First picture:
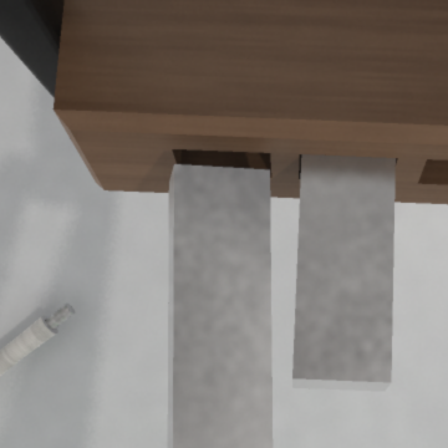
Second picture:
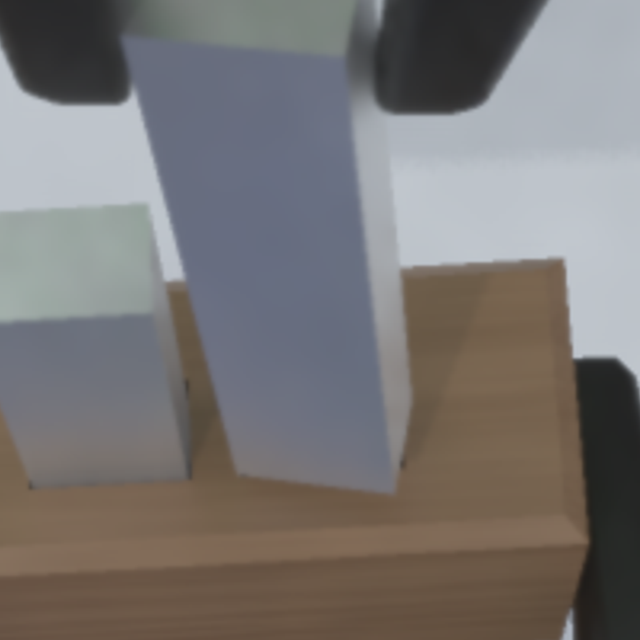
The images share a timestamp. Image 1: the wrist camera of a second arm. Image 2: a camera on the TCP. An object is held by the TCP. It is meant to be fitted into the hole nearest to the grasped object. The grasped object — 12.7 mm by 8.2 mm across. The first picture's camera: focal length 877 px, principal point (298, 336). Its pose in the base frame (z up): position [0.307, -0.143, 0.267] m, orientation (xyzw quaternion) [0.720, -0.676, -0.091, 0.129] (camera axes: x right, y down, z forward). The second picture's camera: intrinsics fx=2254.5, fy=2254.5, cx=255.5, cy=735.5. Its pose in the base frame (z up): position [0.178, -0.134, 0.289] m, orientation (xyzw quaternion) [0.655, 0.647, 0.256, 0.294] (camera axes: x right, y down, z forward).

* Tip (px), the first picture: (218, 176)
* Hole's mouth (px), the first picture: (223, 163)
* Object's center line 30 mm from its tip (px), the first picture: (218, 397)
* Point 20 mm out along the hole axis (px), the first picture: (215, 302)
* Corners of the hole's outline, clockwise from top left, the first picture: (171, 149), (270, 153), (271, 177), (179, 174)
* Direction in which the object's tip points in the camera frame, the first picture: [-0.01, -0.99, 0.13]
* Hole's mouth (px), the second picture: (319, 422)
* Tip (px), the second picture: (324, 437)
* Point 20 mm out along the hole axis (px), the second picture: (313, 315)
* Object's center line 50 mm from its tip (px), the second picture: (258, 59)
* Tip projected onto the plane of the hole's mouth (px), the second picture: (325, 451)
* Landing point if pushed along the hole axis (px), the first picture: (219, 156)
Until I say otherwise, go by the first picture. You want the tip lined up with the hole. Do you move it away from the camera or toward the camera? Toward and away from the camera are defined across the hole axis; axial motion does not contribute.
Away
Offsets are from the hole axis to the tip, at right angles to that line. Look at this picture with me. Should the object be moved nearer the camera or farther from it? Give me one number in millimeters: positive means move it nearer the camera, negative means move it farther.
-3 mm
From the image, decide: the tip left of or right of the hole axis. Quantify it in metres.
Left, 0.001 m
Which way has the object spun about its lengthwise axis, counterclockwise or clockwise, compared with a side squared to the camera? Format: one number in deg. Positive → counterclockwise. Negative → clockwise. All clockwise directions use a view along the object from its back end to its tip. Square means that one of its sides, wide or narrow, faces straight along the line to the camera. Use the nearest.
-7.9
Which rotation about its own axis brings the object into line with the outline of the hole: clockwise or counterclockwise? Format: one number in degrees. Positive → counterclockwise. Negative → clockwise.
+12.6
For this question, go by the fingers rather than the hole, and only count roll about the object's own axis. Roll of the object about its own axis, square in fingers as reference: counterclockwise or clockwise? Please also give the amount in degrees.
Clockwise, 10.0 degrees
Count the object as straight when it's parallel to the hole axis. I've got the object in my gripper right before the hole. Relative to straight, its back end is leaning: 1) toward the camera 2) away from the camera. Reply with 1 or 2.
2
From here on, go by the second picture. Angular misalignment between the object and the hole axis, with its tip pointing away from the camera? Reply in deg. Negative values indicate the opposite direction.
-4.1
